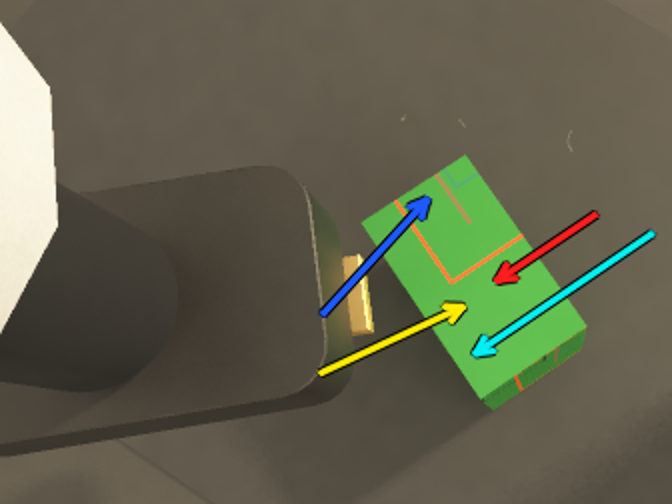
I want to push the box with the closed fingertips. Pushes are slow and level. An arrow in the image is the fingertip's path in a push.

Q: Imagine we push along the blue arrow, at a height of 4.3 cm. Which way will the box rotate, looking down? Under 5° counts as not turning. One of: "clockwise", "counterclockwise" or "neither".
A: clockwise
